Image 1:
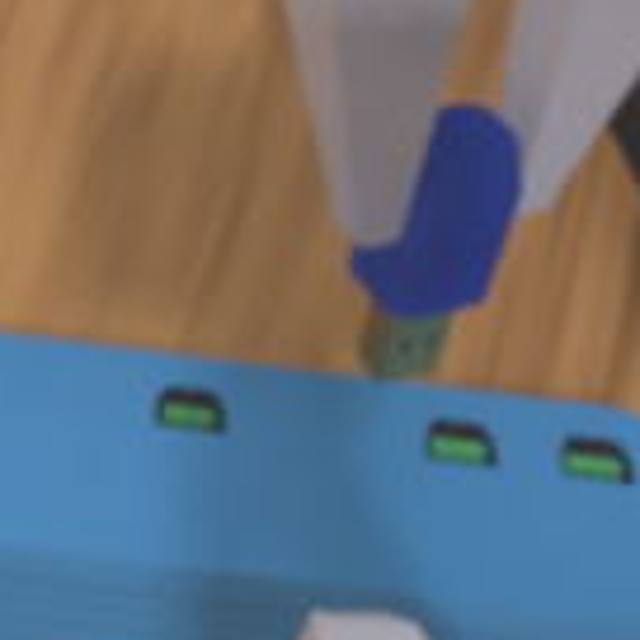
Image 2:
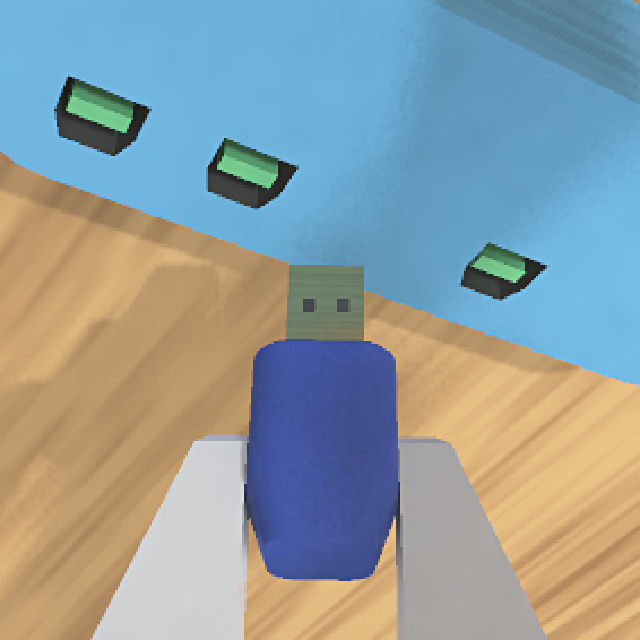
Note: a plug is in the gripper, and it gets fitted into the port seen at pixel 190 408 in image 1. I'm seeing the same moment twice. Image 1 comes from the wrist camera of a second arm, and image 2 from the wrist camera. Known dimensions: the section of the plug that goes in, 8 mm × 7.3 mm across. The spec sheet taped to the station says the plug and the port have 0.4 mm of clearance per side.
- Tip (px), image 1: (391, 362)
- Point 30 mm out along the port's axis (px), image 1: (234, 211)
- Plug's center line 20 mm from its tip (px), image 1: (433, 226)
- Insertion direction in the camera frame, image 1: [-0.06, 0.68, 0.73]
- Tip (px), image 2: (326, 285)
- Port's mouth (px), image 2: (499, 274)
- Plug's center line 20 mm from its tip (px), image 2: (323, 441)
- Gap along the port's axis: 9.7 mm
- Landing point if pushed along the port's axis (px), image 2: (326, 220)
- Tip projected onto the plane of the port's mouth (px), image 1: (372, 422)

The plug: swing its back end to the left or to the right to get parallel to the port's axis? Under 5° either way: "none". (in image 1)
none

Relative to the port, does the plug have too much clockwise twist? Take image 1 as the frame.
No.

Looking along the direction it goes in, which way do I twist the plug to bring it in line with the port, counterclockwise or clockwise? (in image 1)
Twist it 27.4° clockwise.
